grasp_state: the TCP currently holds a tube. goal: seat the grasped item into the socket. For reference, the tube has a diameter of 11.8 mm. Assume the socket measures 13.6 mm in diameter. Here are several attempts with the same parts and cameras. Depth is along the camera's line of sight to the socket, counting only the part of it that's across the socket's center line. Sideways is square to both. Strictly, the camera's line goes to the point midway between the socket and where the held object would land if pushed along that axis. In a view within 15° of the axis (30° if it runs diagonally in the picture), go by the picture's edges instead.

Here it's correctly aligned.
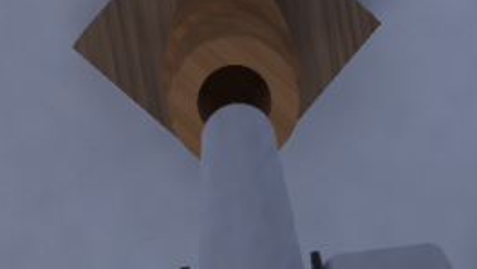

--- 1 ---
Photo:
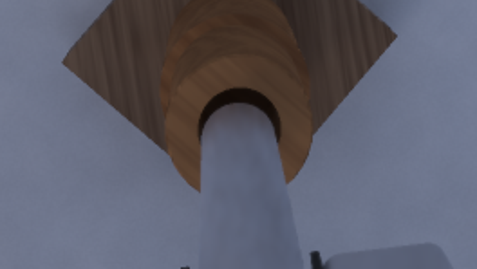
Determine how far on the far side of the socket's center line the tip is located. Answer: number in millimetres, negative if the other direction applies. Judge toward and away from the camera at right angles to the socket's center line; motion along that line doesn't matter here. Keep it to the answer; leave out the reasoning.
1
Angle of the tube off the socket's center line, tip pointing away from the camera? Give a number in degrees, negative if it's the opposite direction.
0
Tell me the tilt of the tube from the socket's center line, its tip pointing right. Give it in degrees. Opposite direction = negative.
0
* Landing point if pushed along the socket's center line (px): [237, 134]
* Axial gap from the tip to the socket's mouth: 3 mm

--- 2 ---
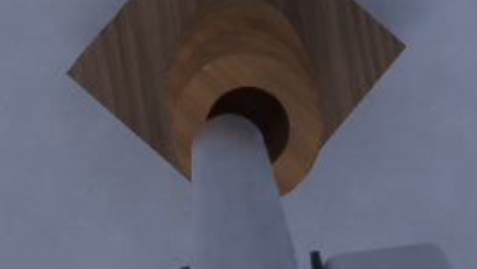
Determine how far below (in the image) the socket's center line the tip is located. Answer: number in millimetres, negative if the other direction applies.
3
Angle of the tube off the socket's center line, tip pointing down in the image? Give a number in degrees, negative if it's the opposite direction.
-1
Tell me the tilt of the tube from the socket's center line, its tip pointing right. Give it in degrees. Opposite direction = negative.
-2
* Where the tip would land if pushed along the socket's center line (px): [228, 150]
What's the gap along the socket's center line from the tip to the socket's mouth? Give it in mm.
Can't tell exactly when looking along the axis: roughly 0 to 3 mm. A look from the side would settle it.

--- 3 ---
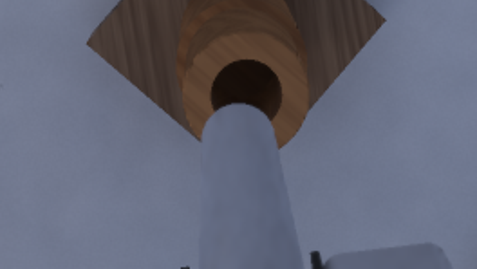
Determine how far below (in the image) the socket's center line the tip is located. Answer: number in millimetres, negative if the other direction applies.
-1
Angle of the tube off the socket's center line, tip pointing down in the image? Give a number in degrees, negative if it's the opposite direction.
0
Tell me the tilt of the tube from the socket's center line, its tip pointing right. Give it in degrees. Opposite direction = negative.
0
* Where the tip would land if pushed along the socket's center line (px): [233, 92]
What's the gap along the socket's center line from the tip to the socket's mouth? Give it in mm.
Can't tell exactly when looking along the axis: roughly 12 to 33 mm. A look from the side would settle it.

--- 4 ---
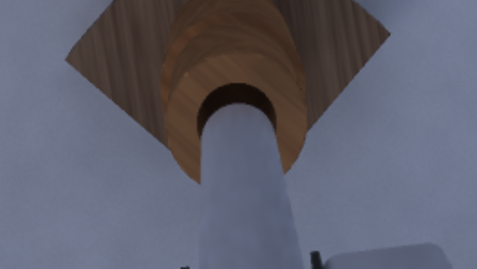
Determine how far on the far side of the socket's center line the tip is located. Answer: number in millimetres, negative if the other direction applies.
0
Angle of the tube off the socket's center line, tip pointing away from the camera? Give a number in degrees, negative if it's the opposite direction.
0
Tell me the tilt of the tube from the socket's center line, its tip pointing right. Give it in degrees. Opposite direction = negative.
0
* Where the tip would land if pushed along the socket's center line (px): [236, 122]
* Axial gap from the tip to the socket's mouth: 10 mm

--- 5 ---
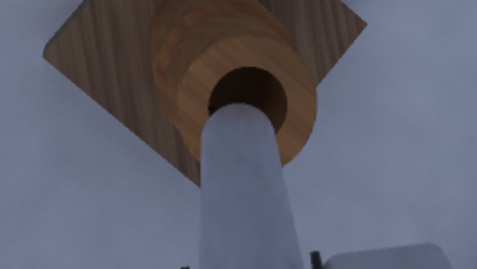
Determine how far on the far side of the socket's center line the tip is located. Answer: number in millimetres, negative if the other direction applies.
1
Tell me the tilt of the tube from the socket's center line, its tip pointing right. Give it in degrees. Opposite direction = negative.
6
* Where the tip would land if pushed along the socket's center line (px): [230, 124]
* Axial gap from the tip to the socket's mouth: 10 mm

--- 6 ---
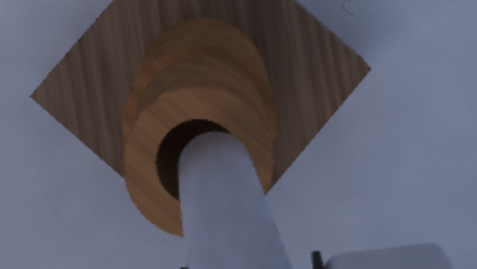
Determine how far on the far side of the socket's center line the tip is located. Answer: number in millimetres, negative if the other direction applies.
1
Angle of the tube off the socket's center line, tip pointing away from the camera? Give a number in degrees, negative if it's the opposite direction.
2
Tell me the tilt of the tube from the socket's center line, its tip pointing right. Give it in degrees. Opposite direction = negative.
-3
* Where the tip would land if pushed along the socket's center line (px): [214, 168]
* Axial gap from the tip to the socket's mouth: 1 mm

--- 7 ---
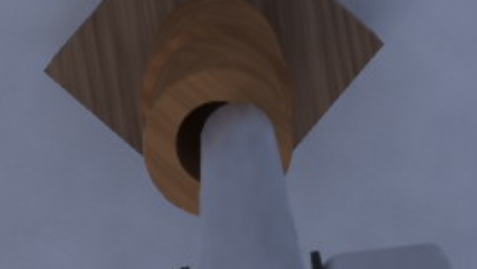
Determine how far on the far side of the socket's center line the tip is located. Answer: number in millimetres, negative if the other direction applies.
-1
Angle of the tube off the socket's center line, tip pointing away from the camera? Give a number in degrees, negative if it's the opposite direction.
0
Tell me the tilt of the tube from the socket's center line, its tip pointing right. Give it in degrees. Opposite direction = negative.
0
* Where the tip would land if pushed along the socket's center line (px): [238, 137]
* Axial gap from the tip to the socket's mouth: 1 mm
